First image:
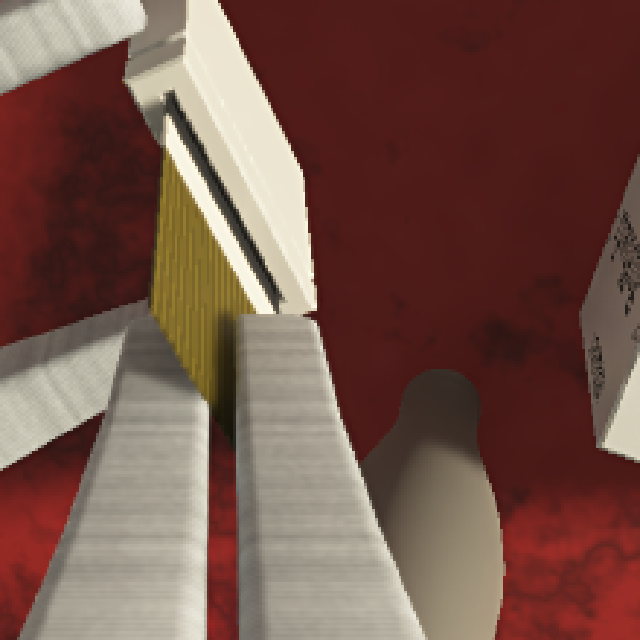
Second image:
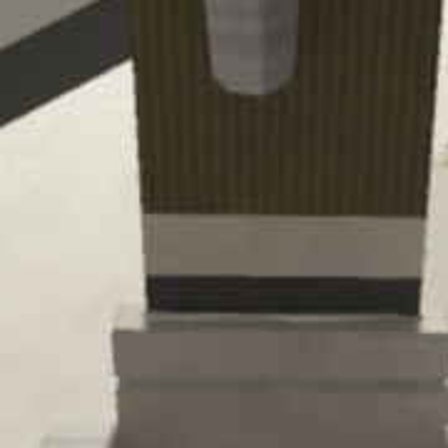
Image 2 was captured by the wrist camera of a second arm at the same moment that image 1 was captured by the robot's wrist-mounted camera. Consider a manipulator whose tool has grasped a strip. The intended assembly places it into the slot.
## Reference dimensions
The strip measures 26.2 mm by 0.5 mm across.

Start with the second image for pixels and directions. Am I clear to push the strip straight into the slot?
Yes. It's lined up and straight, so push it straight in.
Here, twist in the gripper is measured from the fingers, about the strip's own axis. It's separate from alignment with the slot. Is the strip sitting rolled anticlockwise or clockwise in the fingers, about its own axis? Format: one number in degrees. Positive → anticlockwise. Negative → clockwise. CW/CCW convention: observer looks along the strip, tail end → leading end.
25
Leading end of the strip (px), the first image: [225, 205]
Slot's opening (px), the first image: [225, 203]
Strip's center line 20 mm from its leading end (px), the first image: [225, 317]
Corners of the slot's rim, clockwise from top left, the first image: [163, 97], [172, 93], [282, 299], [274, 302]
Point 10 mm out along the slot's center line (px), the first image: [225, 255]
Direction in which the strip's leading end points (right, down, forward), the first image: [-0.01, -0.53, 0.85]
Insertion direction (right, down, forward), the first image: [-0.01, -0.53, 0.85]
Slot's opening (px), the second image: [283, 316]
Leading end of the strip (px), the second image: [283, 313]
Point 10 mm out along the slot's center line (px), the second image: [284, 219]
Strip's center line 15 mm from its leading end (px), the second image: [284, 162]
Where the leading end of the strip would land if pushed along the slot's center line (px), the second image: [283, 317]
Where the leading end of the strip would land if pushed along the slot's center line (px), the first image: [225, 203]
